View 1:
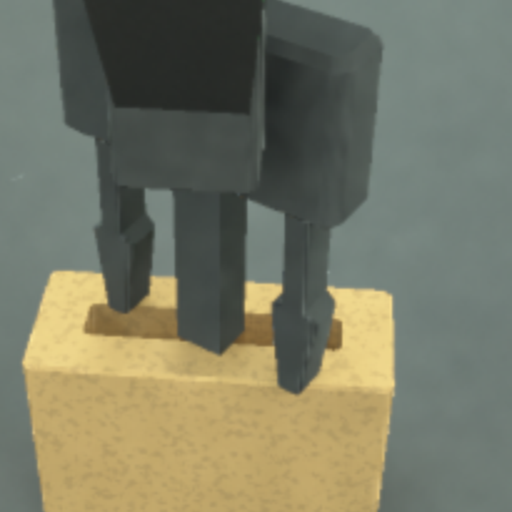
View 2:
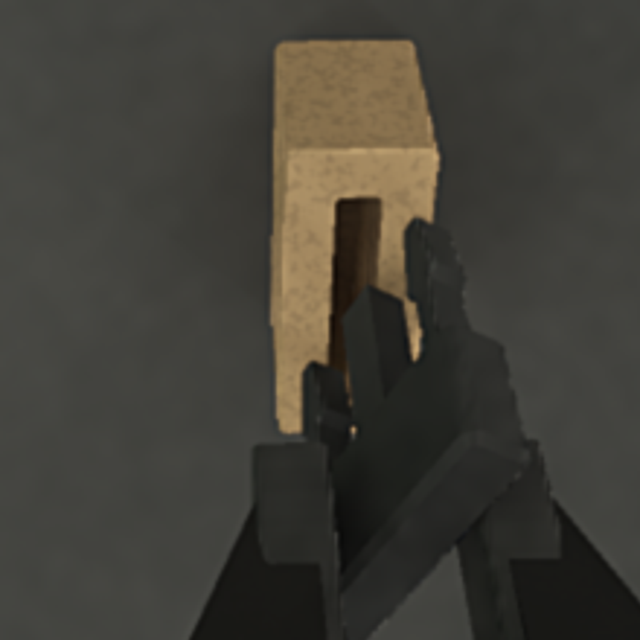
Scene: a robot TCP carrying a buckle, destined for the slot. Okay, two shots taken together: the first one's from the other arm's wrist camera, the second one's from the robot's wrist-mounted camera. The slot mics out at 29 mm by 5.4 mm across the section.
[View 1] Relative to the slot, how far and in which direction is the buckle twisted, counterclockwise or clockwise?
It's twisted 28.6° clockwise.
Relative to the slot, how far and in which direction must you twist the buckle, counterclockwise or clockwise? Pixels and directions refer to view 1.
Twist it 28.6° counterclockwise.
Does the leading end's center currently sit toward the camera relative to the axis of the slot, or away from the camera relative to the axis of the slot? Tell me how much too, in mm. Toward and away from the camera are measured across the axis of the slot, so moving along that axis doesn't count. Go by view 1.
Toward, 2.2 mm
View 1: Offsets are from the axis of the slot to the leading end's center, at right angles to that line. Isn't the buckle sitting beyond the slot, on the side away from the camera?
No
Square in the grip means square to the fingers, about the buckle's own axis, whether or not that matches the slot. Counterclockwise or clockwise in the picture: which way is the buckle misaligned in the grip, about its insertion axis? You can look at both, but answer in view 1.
clockwise
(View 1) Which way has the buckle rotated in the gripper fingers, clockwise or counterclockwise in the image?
Clockwise
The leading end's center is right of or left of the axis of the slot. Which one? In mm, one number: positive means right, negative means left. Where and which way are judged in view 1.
-0.3
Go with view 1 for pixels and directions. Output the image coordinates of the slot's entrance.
[213, 326]
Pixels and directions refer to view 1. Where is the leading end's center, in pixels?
[211, 337]
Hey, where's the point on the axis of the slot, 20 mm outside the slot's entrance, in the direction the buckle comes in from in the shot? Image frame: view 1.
[212, 180]
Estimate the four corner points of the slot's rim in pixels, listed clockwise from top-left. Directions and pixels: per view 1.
[90, 302], [342, 318], [341, 351], [81, 334]
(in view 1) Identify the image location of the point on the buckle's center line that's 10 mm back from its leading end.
[210, 266]
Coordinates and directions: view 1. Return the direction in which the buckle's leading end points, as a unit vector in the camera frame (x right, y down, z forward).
[-0.01, 0.76, 0.65]
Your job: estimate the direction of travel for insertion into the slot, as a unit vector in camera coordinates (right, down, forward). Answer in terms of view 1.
[-0.01, 0.76, 0.65]
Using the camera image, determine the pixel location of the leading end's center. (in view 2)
[372, 306]
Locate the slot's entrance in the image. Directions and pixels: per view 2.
[352, 304]
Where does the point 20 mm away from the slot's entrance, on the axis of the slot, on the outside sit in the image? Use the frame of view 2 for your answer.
[366, 415]
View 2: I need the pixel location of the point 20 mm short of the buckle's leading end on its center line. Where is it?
[387, 417]
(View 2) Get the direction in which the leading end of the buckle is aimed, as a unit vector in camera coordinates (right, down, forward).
[-0.02, -0.72, 0.70]
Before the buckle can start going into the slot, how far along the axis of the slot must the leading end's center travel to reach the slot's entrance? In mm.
0.5 mm
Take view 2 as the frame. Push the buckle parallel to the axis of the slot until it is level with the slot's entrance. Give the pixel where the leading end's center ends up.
[371, 304]
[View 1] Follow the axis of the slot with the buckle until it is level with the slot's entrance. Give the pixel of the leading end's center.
[211, 340]
